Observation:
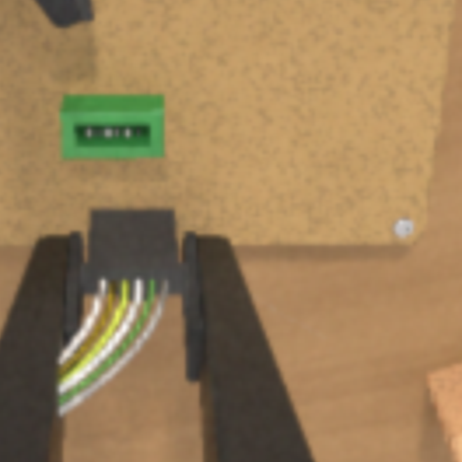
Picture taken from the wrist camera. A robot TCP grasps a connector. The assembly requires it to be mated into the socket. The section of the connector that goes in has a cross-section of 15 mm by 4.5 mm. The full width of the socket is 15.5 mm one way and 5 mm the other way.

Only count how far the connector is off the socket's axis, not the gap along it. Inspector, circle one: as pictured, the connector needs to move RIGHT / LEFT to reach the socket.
Left

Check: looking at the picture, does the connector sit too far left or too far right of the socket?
Too far right

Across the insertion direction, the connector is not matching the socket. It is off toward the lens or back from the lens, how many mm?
Back from the lens, 3 mm.

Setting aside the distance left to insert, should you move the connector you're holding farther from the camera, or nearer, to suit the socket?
Nearer
